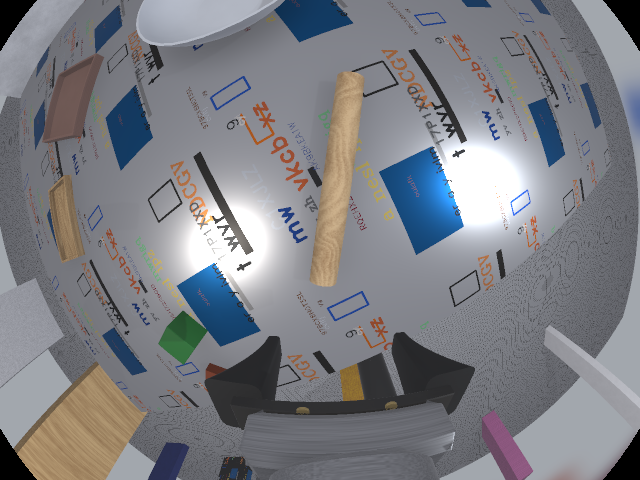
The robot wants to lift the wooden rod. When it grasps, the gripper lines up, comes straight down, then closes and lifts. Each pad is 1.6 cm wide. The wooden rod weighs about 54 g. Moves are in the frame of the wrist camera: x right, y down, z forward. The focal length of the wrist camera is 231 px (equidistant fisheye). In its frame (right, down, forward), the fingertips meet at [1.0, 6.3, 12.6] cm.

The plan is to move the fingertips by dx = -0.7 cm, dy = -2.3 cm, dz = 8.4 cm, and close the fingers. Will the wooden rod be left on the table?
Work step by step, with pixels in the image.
Open fingertips: [287, 283] and [359, 282]
Their height above the table: 1.3 cm
Way in: clear.
The fingers overlap it by 1.2 cm from their tips.
Width at the pads: 2.4 cm
Once gripped, the pads press on it about 5° from head-on.
Weight: about 54 g
Center of mass: [337, 176], 9.2 cm horizontally from the middle of where it's gripped
The pads can hold that.
Answer: No.

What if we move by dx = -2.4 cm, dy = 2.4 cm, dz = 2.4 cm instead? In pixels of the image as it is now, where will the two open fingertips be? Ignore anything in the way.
[255, 358] and [347, 359]

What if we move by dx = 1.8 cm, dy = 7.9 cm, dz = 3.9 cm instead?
[314, 404] and [389, 399]

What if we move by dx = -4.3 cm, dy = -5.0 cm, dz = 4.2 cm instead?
[233, 256] and [321, 256]

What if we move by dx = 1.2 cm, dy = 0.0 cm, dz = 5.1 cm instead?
[305, 318] and [387, 315]

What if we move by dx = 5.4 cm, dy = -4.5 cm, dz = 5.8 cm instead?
[358, 262] and [432, 259]

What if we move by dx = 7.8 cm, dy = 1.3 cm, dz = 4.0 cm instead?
[389, 335] and [459, 326]

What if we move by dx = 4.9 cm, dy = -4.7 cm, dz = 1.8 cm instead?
[360, 264] and [452, 261]

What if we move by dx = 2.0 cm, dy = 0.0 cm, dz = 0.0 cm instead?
[314, 347] and [422, 339]
